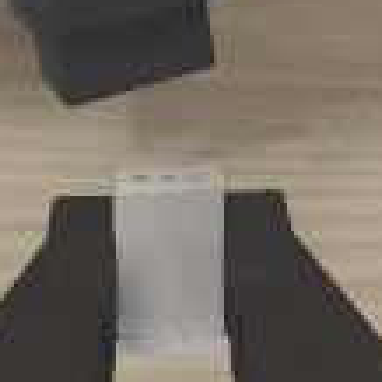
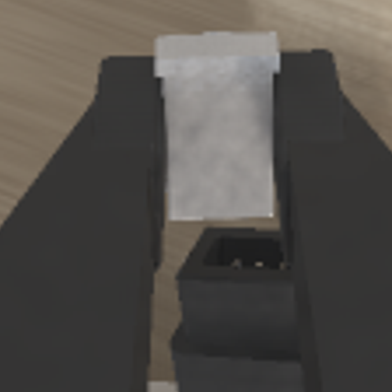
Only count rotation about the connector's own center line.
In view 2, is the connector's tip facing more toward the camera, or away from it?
Away
